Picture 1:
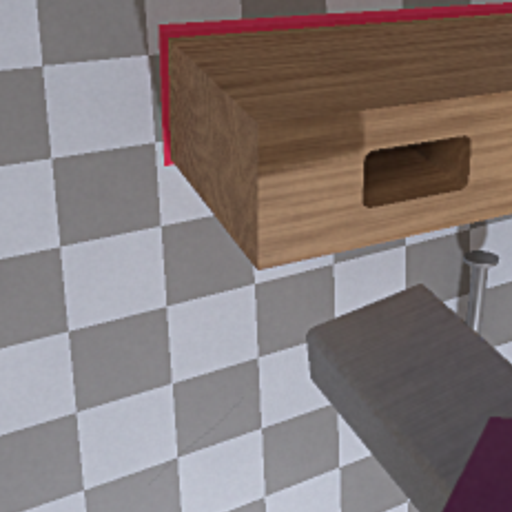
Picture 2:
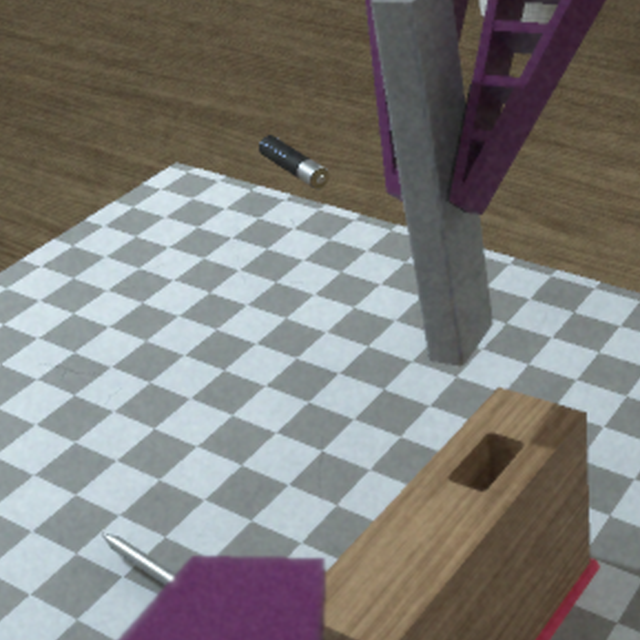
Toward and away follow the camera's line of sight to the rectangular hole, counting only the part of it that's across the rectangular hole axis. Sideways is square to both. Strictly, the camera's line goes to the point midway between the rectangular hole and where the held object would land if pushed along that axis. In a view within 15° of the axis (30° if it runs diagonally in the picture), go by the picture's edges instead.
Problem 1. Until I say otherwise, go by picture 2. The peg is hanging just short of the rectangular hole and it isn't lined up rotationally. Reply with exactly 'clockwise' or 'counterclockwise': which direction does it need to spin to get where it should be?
clockwise
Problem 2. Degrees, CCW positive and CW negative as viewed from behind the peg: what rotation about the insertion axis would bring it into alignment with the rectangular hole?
-7°
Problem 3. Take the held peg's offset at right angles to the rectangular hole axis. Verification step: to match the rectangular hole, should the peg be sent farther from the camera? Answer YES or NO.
NO
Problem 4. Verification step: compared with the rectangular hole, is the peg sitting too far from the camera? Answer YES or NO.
YES
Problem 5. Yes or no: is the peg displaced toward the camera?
No
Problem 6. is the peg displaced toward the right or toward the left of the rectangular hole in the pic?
toward the left
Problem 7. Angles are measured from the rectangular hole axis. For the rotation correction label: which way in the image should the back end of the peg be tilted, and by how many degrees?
Right, 2°
